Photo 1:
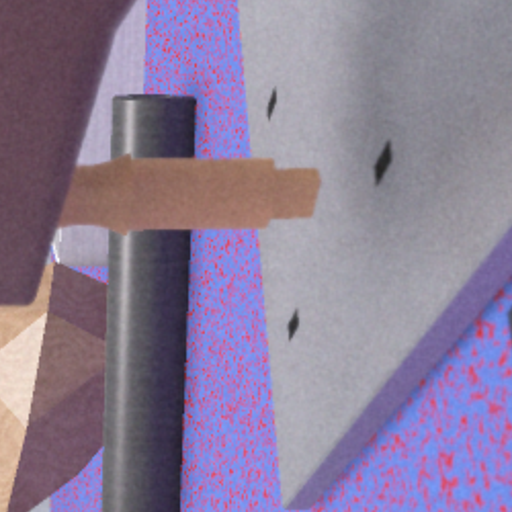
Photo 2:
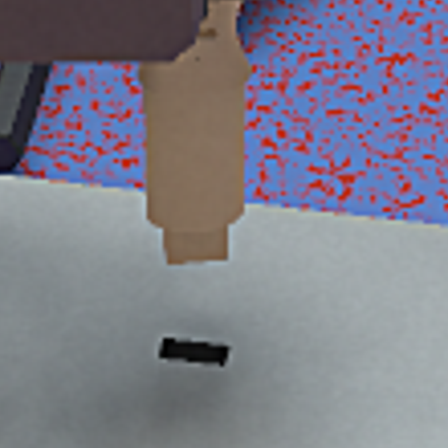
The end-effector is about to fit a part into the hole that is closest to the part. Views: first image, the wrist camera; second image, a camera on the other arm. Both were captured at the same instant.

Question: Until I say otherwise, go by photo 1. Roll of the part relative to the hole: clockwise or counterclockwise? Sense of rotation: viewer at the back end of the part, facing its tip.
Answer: counterclockwise

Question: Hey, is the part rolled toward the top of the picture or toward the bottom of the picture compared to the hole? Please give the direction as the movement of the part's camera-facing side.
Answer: up

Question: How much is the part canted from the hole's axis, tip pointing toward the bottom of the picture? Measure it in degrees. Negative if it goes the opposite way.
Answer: -1

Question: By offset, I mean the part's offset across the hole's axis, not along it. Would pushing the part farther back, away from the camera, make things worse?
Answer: No

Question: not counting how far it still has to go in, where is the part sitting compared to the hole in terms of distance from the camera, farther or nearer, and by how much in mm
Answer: nearer, 3 mm
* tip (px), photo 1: (315, 193)
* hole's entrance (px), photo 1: (383, 163)
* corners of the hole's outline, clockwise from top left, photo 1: (389, 136), (392, 159), (376, 188), (373, 166)
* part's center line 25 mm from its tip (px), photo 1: (92, 195)
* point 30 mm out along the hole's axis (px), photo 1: (118, 162)
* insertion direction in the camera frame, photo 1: [1.00, 0.00, -0.02]
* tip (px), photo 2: (195, 255)
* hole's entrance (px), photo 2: (194, 351)
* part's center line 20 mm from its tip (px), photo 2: (194, 81)
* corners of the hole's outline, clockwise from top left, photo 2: (162, 337), (230, 345), (225, 366), (157, 358)
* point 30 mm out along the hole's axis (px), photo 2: (190, 96)
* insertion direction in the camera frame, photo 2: [-0.03, 0.71, 0.70]
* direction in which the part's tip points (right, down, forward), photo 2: [-0.03, 0.72, 0.69]
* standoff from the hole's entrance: 8 mm
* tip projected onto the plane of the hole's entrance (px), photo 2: (196, 321)
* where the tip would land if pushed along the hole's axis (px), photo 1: (388, 193)
